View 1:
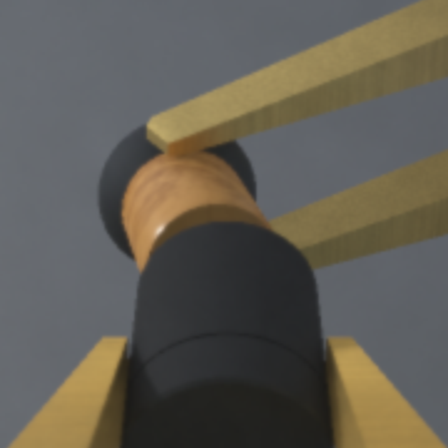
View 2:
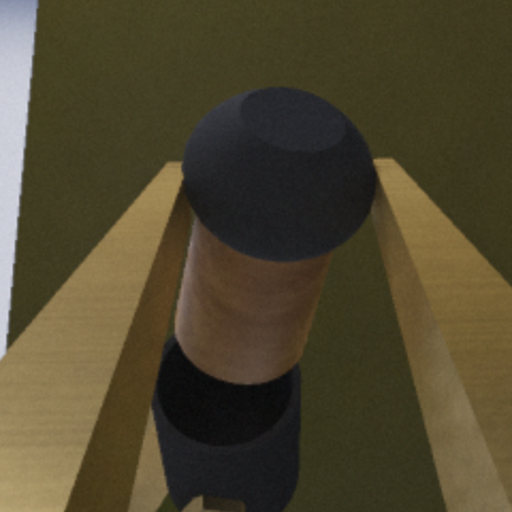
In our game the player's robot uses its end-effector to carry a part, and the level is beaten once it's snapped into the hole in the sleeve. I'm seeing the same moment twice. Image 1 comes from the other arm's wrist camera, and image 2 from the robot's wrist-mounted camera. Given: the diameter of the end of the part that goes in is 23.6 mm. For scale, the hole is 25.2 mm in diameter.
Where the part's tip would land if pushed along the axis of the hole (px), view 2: [241, 369]
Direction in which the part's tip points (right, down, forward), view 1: [0.20, 0.35, -0.91]
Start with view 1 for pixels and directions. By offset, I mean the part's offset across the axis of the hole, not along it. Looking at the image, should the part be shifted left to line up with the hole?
No
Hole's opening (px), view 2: [225, 380]
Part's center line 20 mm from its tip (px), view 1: [192, 225]
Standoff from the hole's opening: 12.6 mm
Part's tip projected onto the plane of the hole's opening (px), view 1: [212, 312]
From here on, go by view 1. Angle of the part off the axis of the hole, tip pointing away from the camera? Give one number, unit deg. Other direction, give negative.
-12
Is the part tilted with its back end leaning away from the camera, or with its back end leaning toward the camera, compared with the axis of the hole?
Away
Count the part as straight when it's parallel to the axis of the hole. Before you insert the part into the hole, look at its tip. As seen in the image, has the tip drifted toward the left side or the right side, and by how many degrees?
The right side, 11 degrees
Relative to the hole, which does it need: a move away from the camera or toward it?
toward
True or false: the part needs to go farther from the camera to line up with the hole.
False
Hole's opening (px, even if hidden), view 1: [227, 297]
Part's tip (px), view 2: [239, 333]
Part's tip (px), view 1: [213, 267]
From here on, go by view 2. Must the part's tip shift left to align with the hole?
Yes
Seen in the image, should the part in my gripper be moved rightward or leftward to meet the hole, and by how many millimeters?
Leftward, 3.1 mm
